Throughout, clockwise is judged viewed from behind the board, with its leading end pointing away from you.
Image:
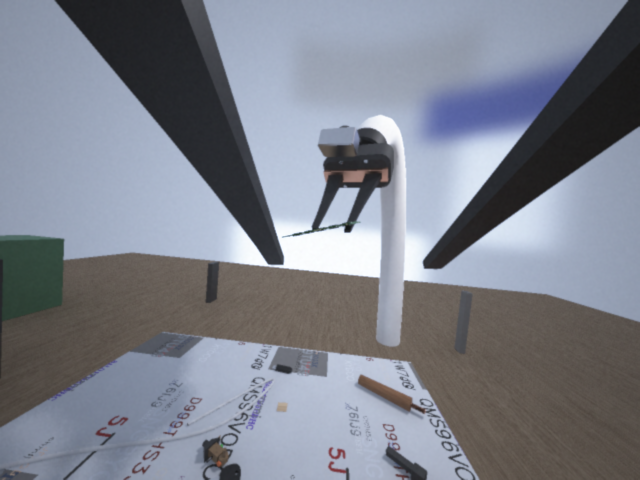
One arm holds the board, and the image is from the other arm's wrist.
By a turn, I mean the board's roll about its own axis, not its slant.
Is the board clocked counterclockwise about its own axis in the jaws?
No
